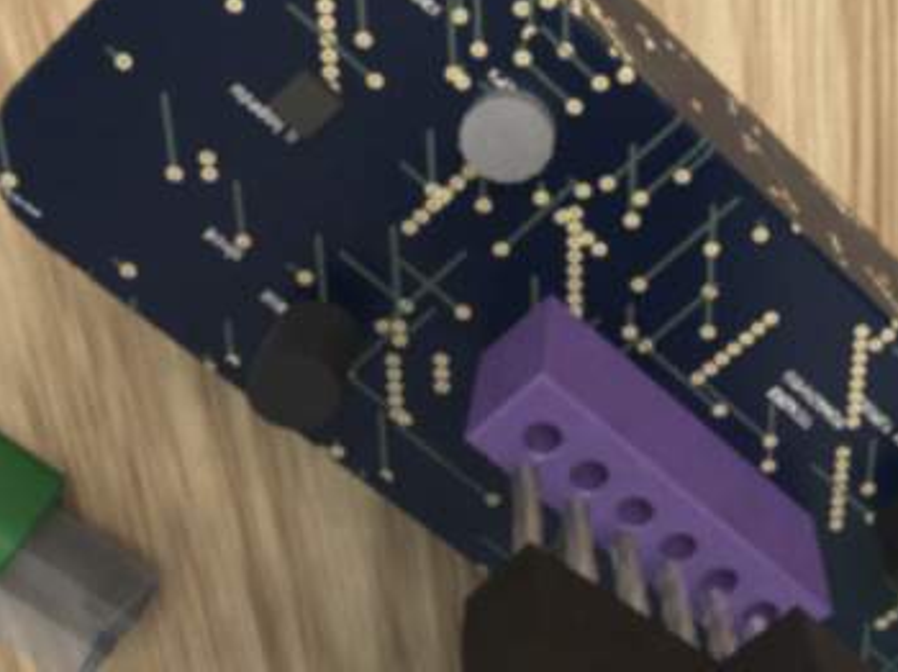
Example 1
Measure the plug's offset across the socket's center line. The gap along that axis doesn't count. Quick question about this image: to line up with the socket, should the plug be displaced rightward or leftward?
It should be displaced rightward.
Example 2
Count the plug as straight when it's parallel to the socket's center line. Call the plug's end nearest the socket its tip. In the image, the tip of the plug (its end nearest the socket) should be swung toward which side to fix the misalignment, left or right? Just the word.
right
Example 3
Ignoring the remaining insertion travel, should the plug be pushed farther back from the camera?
Yes.
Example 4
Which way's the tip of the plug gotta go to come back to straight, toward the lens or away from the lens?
Away
